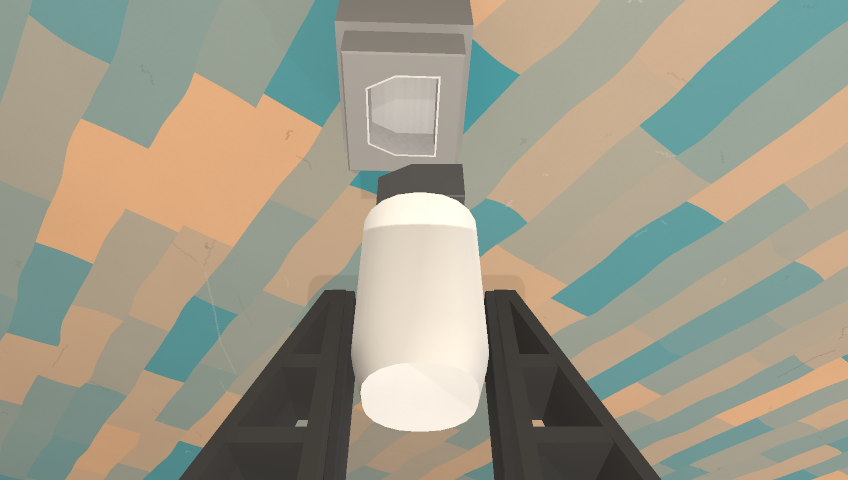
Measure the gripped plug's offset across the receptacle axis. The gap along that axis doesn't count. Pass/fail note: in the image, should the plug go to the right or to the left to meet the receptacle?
To the left

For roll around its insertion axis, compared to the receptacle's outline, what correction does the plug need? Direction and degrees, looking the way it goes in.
Clockwise 2°
